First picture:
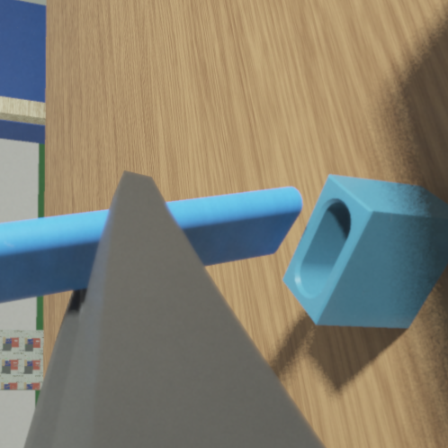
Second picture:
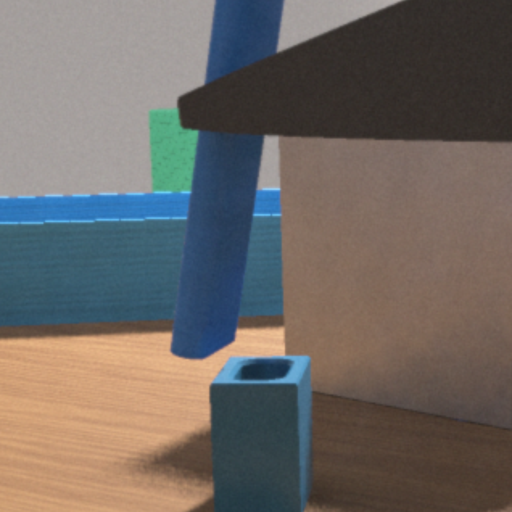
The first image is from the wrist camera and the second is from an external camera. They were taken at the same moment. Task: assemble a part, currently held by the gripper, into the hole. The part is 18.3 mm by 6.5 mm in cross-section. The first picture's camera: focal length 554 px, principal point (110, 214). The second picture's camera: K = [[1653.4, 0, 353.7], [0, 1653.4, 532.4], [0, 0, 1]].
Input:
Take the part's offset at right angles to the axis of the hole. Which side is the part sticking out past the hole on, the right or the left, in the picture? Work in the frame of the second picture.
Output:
left
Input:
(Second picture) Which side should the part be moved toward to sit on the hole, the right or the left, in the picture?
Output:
right
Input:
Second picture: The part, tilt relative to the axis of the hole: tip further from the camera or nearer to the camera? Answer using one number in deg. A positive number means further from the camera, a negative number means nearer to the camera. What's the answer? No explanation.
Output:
9
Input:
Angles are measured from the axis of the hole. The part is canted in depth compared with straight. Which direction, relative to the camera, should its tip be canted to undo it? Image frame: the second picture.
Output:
Toward the camera
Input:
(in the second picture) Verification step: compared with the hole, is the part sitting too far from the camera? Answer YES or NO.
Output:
YES
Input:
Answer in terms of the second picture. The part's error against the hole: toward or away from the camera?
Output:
Away
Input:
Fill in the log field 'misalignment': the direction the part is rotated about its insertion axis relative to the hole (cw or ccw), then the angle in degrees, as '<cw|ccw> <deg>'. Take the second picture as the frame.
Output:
cw 16
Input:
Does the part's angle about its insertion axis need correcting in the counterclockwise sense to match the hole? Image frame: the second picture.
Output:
Yes.
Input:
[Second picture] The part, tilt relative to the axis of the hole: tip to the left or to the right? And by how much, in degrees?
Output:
Left, 10 degrees
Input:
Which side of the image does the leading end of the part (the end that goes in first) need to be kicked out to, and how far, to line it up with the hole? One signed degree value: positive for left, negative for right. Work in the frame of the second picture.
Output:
-10°
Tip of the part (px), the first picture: (280, 221)
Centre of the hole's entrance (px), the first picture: (321, 249)
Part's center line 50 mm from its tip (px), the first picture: (58, 256)
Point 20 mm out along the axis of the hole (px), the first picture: (232, 242)
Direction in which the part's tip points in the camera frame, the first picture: [0.92, -0.12, 0.37]
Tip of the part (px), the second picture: (203, 345)
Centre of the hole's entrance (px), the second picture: (261, 369)
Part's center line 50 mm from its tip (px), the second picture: (243, 52)
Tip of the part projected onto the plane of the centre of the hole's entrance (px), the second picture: (204, 369)
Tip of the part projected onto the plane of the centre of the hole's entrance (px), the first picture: (297, 223)
